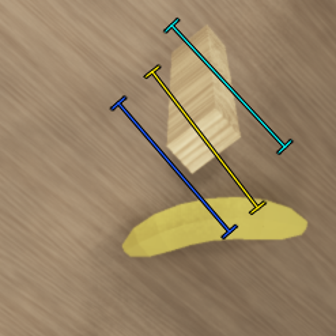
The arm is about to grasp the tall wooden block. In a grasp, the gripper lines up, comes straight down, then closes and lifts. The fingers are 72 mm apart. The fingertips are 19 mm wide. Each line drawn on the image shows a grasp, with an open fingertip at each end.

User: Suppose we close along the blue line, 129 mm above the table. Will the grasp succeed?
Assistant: No.
